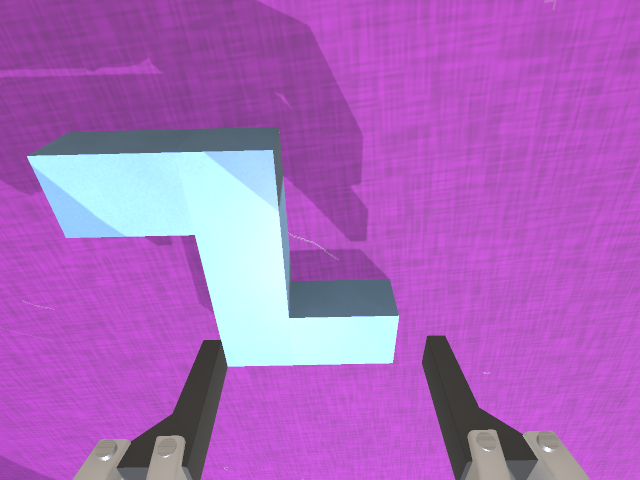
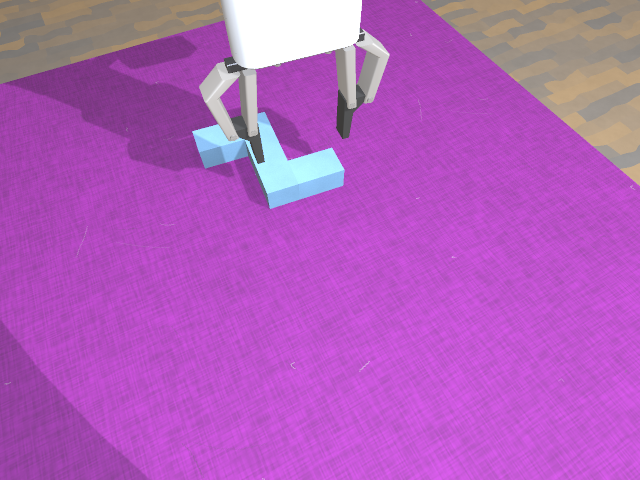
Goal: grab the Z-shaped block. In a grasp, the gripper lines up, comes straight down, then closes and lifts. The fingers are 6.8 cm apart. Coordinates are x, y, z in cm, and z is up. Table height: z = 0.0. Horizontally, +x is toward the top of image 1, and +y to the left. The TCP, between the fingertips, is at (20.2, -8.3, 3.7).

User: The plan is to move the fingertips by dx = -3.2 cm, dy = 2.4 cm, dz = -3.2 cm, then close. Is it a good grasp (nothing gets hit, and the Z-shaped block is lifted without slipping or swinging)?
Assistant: No.
